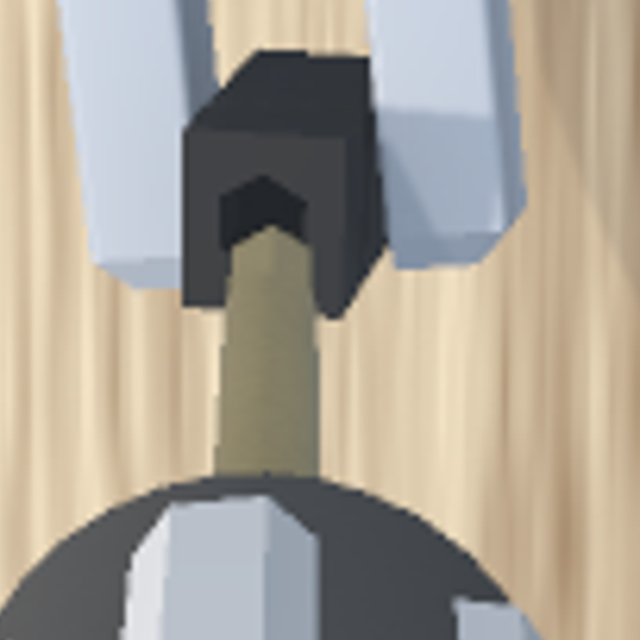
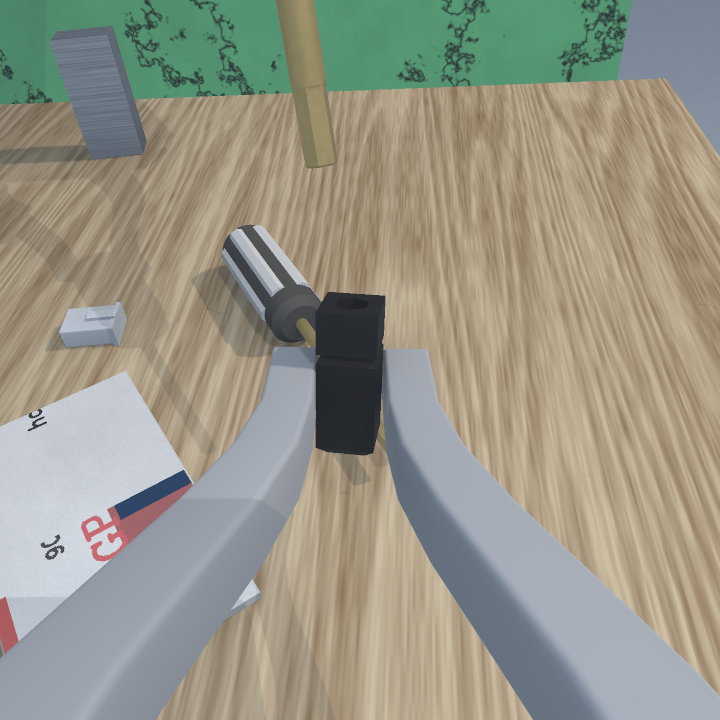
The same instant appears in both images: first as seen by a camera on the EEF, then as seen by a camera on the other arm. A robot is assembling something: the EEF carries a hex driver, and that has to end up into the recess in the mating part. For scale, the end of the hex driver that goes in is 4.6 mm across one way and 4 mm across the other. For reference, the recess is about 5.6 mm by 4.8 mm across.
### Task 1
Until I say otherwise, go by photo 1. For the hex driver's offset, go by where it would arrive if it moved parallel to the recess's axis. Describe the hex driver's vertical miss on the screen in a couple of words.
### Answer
Too far up
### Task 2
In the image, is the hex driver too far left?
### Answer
No
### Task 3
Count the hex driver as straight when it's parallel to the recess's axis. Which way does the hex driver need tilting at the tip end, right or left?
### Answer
Right
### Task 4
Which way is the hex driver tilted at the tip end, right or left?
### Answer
Left
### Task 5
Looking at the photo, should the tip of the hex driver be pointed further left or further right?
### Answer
It should be pointed further right.
